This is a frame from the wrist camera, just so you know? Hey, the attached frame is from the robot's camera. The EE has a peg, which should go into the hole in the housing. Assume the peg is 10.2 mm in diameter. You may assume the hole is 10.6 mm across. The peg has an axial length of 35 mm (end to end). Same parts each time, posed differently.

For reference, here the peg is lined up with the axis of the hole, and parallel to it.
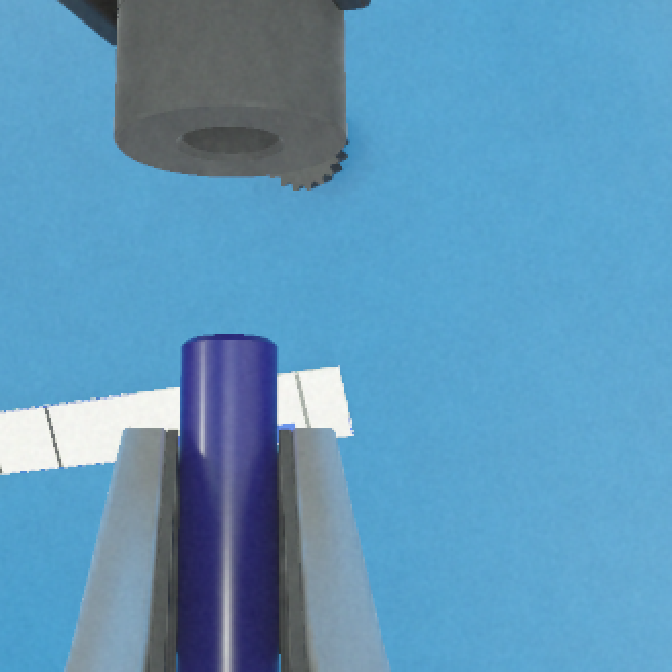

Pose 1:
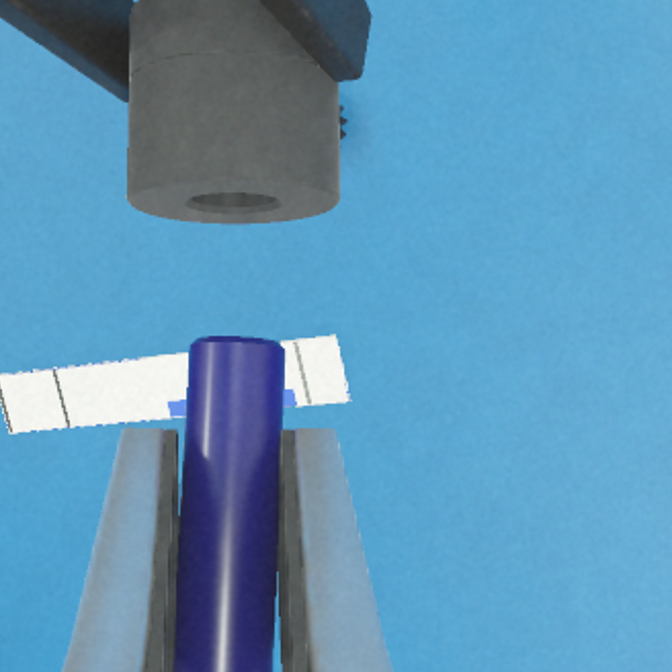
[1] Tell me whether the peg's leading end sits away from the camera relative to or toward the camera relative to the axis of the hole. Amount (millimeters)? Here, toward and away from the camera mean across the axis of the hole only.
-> Toward, 15 mm
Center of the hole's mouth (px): (233, 203)
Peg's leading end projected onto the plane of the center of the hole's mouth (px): (238, 173)

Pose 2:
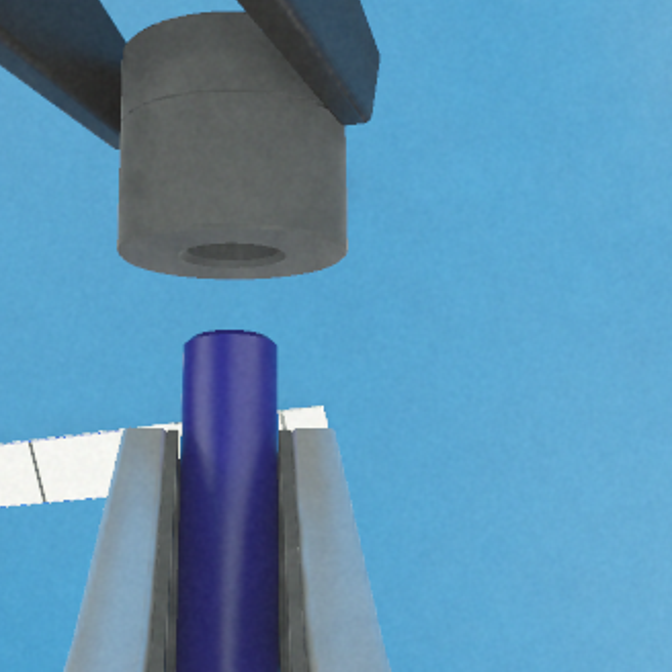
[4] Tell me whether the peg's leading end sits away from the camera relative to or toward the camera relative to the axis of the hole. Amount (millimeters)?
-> Toward, 3 mm
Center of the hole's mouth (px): (232, 256)
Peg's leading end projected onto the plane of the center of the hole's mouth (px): (231, 250)

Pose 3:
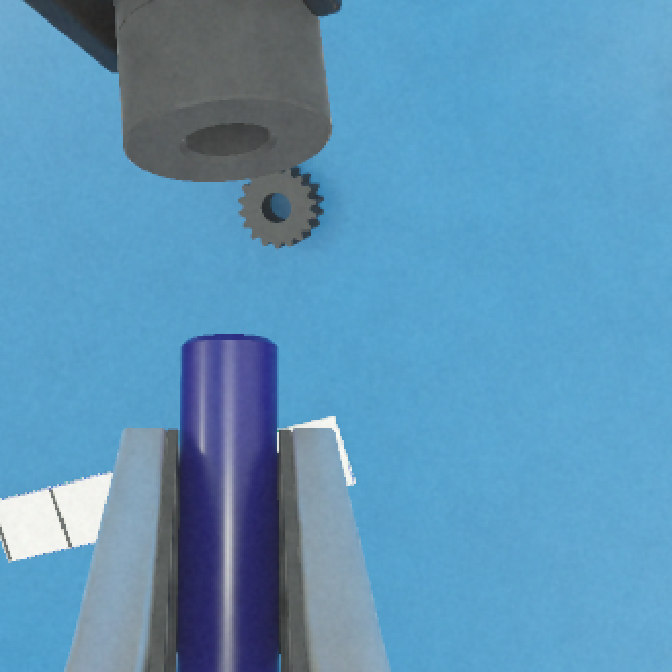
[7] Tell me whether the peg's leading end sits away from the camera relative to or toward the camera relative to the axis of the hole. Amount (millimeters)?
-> Toward, 12 mm
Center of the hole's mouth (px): (228, 143)
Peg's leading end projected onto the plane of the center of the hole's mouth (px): (208, 103)

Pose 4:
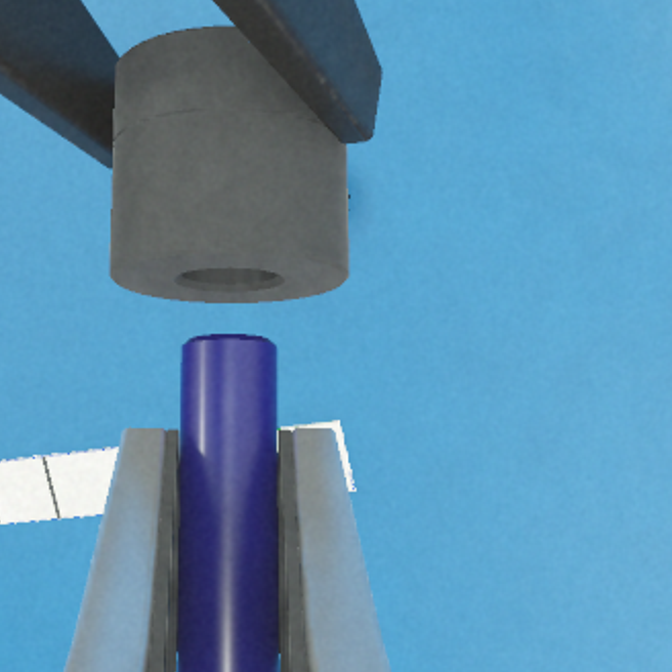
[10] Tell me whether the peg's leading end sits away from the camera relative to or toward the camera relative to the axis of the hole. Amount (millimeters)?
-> 0 mm
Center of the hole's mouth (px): (229, 280)
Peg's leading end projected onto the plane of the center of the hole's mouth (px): (229, 280)

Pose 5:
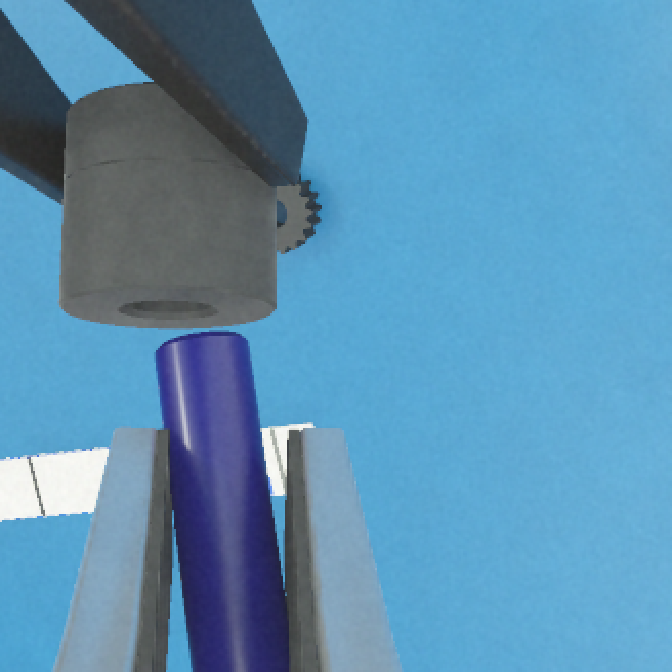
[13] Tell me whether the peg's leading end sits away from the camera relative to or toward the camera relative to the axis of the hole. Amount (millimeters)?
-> Toward, 13 mm
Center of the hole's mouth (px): (168, 310)
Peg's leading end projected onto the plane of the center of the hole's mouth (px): (201, 288)

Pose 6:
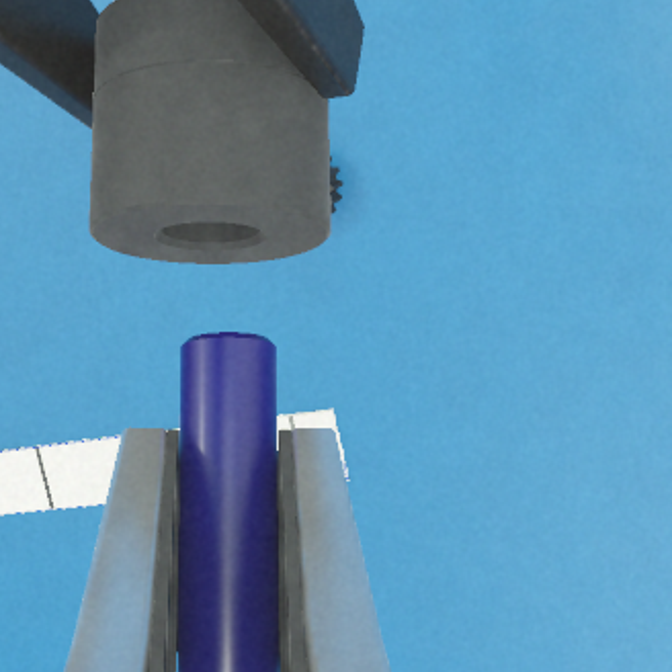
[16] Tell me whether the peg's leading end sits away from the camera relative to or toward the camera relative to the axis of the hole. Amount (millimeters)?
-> Away, 3 mm
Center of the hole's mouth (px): (210, 236)
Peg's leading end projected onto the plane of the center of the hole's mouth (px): (228, 243)

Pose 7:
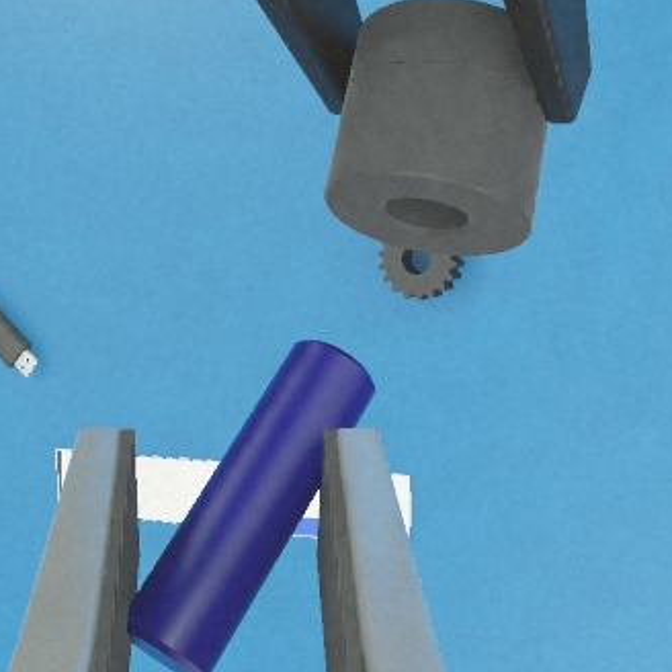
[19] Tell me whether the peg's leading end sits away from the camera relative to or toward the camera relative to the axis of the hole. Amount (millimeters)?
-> Toward, 12 mm
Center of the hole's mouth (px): (425, 218)
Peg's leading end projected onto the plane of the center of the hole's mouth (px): (376, 168)
